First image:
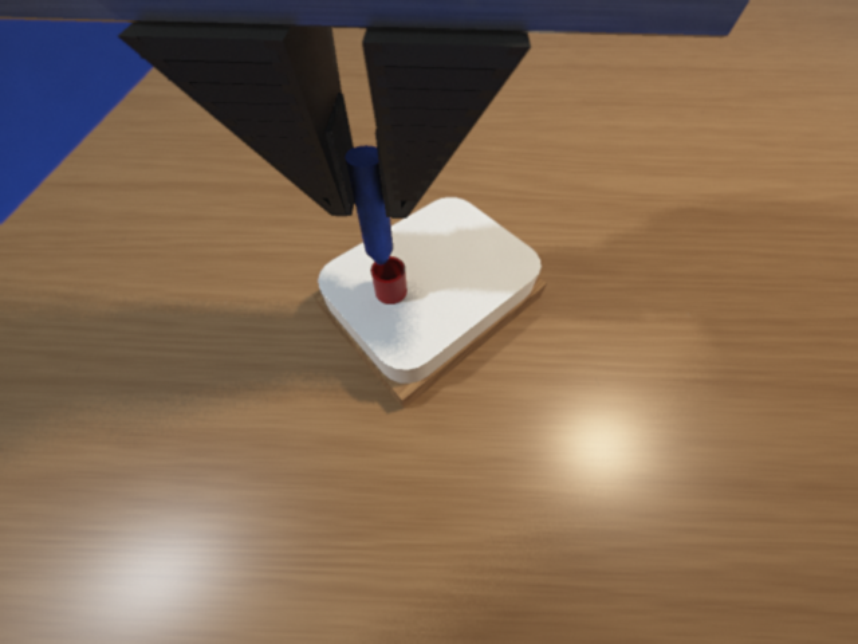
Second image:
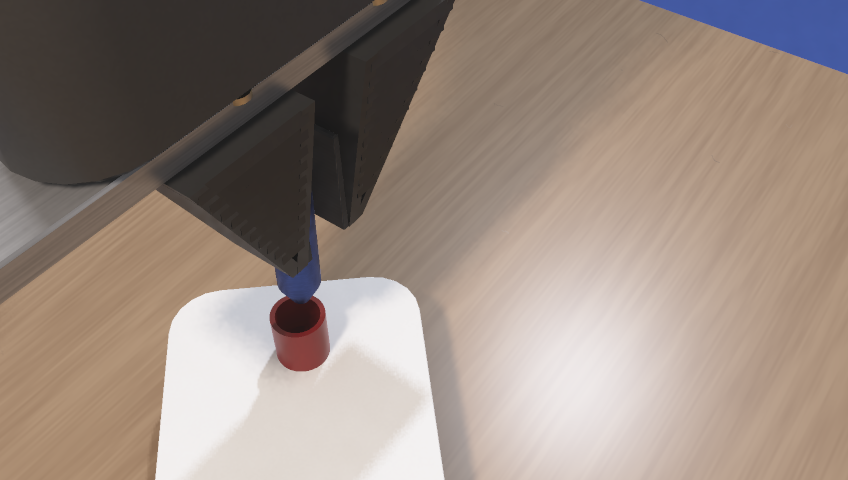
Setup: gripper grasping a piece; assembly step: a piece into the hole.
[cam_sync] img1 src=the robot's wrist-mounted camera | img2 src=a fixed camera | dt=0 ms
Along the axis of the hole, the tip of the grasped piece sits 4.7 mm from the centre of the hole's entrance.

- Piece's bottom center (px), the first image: [381, 260]
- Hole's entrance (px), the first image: [387, 269]
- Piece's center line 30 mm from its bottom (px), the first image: [369, 187]
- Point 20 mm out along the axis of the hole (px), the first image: [381, 228]
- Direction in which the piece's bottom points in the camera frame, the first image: [-0.01, 0.55, 0.84]
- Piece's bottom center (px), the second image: [301, 296]
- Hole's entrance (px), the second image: [297, 314]
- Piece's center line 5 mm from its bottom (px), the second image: [299, 283]
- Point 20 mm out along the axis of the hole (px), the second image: [287, 258]
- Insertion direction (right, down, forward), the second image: [0.00, 0.67, 0.74]
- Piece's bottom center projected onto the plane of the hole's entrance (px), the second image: [303, 309]
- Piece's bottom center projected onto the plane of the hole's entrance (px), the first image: [382, 268]
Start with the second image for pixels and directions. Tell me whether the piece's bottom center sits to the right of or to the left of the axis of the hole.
Right
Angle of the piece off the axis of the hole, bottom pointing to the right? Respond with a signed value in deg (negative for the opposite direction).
-1
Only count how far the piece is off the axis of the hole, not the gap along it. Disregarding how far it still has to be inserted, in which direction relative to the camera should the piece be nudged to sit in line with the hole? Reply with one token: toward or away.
toward
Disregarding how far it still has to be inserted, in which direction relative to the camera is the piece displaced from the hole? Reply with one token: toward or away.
away
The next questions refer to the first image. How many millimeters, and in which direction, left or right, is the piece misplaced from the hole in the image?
2 mm, left
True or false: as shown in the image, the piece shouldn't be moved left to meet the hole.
True
